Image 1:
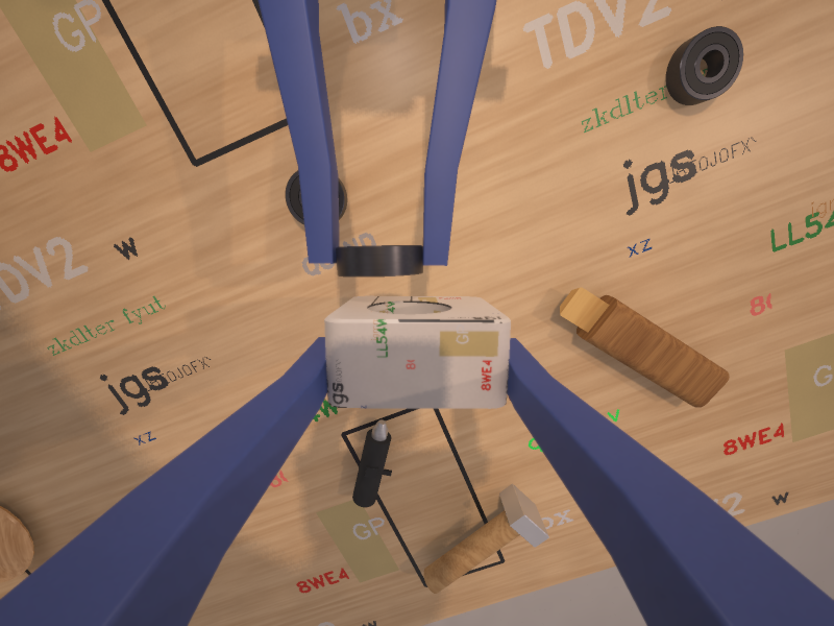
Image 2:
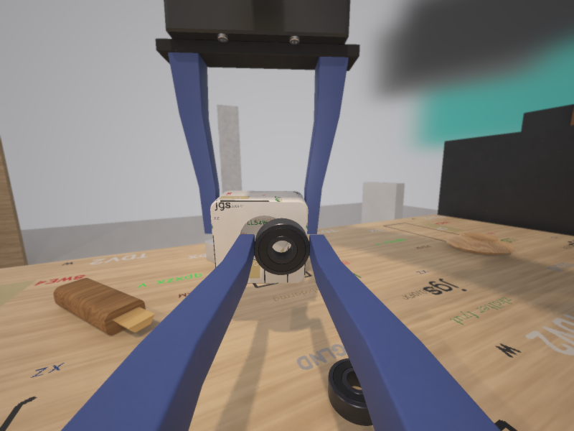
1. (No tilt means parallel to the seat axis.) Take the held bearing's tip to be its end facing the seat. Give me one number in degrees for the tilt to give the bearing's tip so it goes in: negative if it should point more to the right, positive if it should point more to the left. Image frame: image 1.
+1.7°

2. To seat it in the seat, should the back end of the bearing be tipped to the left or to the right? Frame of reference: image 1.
right

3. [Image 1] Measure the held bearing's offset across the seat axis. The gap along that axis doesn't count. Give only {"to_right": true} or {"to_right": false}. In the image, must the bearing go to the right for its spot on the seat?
{"to_right": true}

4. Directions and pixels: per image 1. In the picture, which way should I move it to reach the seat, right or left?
right

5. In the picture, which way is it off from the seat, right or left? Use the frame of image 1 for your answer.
left

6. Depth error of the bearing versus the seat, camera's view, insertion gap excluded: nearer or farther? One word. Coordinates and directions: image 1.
nearer

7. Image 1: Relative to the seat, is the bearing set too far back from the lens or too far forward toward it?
Too far forward toward the lens, 1.9 mm.
